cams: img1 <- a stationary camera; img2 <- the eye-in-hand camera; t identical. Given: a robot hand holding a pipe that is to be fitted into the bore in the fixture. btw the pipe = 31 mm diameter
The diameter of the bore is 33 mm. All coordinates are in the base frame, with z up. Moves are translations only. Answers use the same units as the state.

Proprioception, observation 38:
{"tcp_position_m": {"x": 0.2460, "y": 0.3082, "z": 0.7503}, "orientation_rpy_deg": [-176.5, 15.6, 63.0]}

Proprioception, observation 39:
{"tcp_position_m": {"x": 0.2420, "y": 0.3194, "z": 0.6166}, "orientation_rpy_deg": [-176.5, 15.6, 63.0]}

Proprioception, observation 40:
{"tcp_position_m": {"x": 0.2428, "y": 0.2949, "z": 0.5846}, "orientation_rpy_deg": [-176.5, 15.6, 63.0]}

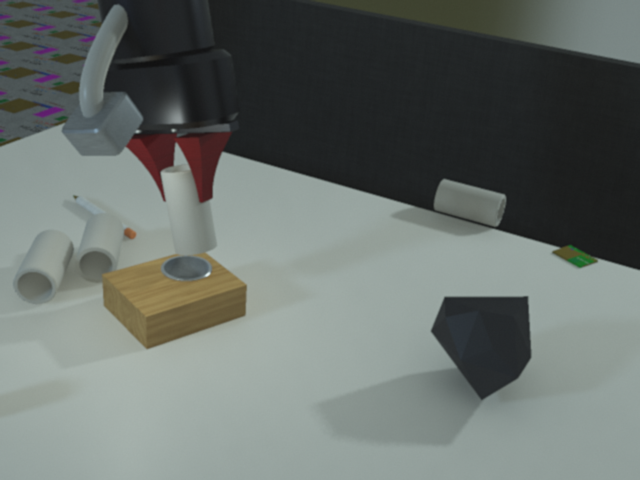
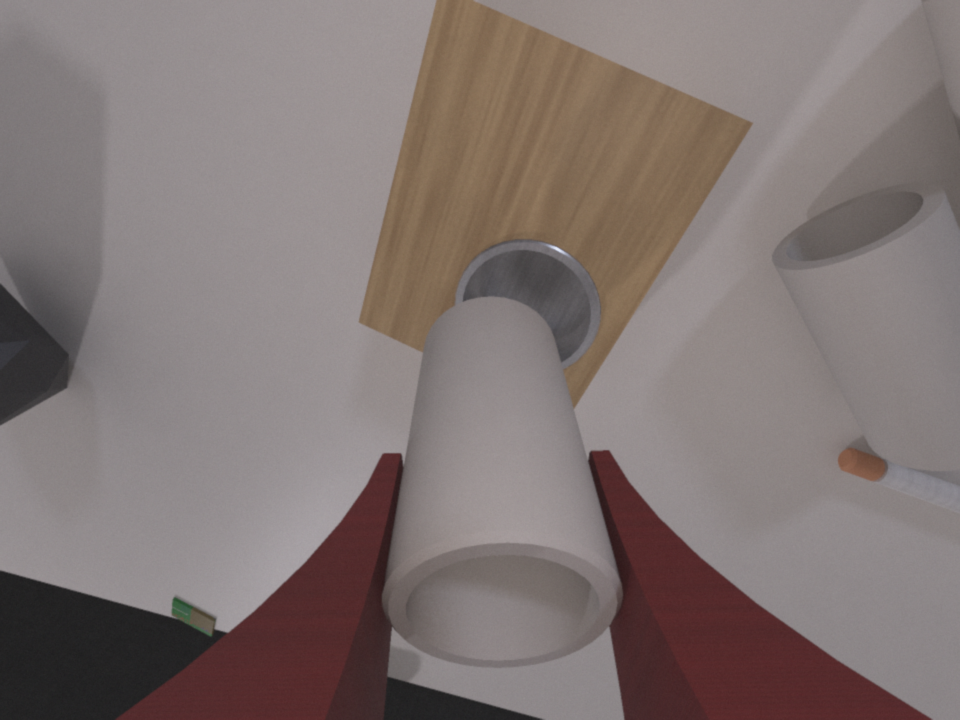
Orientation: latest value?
[-176.5, 15.6, 63.0]
